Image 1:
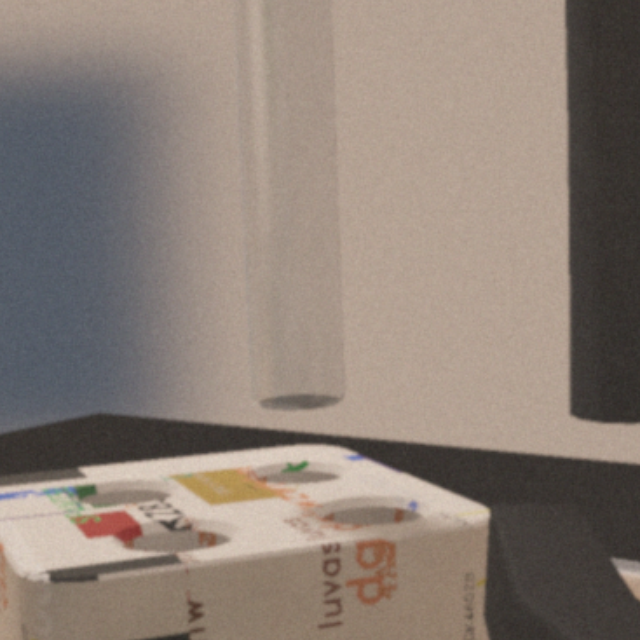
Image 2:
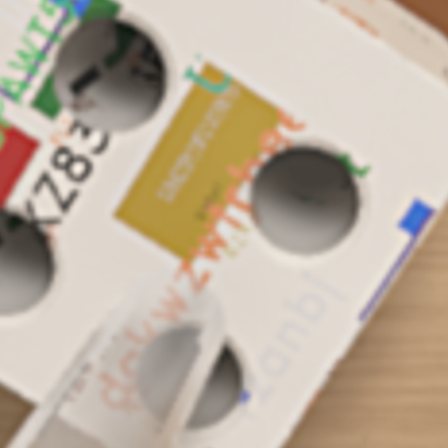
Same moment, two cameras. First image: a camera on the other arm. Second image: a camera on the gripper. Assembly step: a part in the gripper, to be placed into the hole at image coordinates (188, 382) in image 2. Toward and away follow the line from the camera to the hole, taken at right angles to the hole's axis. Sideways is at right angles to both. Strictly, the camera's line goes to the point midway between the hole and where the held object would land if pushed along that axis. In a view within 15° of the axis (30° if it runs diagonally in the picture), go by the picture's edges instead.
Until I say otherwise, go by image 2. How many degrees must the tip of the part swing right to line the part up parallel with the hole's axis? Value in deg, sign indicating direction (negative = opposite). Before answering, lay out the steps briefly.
Tip at (170, 320)
30 mm back along its center line: (125, 398)
If it were straight, that would be at (134, 395)
The difference has a component of 7.2 px left
At about 9.31 px/mm, that's 7.2 / 9.31 = 0.8 mm
Its back end leans asin(0.8 / 30) = 2° that way, so its tip points right
=> -2
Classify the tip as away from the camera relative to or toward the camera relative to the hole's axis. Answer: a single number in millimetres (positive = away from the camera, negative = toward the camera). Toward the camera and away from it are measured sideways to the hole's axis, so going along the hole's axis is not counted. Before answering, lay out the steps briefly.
Image 2: tip at (170, 320), hole at (188, 382)
Image 1: tip at (298, 402), hole at (372, 509)
Let g be the gap along the axis, d the offset away from image 2's camera, and s the offset to the right in image 2
s ≈ -5.2 mm
In image 2 it looks -6.3 mm out along the axis: 0.33 g + 0.94 d + 0.03 s = -6.3
In image 1 it looks 16.2 mm out along the axis: 0.97 g - 0.2 d + 0.13 s = 16.2
Solving: g = 15.0 mm, d = -11.8 mm
=> -11.8
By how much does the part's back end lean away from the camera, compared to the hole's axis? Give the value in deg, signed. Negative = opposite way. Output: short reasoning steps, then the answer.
If it were straight, the part would be seen about 18° from end-on
It's seen about 19° from end-on
Its back end leans 19 - 18 = 1° away from the camera, so its tip points toward the camera
=> 1
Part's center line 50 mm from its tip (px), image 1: (284, 57)
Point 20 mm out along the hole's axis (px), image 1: (370, 373)
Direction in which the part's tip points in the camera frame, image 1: [0.04, 0.99, 0.17]
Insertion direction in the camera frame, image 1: [0.03, 0.99, 0.14]
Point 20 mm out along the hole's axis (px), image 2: (168, 430)
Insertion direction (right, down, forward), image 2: [0.00, -0.34, 0.94]
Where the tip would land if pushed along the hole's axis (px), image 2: (185, 290)
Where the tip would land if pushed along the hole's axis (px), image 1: (301, 499)
